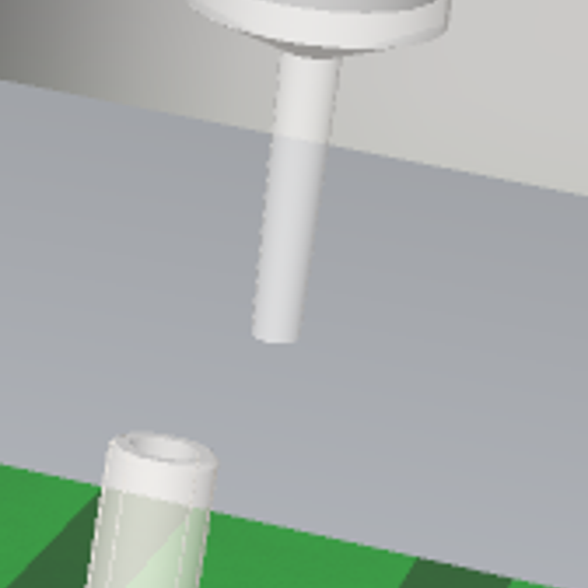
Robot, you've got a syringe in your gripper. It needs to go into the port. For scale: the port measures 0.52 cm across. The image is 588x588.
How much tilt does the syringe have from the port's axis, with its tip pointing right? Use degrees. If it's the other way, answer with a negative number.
+2
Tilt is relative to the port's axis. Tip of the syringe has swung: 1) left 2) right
2
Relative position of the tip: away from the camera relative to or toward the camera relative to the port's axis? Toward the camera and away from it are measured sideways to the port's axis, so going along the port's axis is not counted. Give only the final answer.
toward
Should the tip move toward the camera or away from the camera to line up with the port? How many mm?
away, 6.6 mm
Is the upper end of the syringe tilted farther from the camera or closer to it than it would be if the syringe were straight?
closer
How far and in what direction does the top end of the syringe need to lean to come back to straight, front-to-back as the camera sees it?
6° away from the camera
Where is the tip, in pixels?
(275, 334)
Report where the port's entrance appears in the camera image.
(164, 448)
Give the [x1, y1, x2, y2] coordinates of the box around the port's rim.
[129, 437, 199, 459]
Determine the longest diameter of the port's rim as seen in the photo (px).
71 px
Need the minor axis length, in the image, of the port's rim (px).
20 px
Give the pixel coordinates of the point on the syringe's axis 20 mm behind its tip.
(309, 67)
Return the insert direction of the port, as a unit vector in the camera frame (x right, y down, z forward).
[-0.14, 0.97, 0.21]
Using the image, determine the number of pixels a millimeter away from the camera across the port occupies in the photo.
3.8
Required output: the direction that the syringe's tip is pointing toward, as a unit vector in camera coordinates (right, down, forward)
[-0.09, 0.95, 0.31]
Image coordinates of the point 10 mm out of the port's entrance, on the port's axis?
(185, 318)
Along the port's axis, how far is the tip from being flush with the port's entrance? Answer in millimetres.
11.5 mm
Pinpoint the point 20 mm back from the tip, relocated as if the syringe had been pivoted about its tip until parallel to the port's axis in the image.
(320, 61)
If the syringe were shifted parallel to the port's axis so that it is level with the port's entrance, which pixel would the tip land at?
(249, 488)
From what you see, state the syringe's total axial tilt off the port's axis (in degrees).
7 degrees
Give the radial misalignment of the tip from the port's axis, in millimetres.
9.3 mm
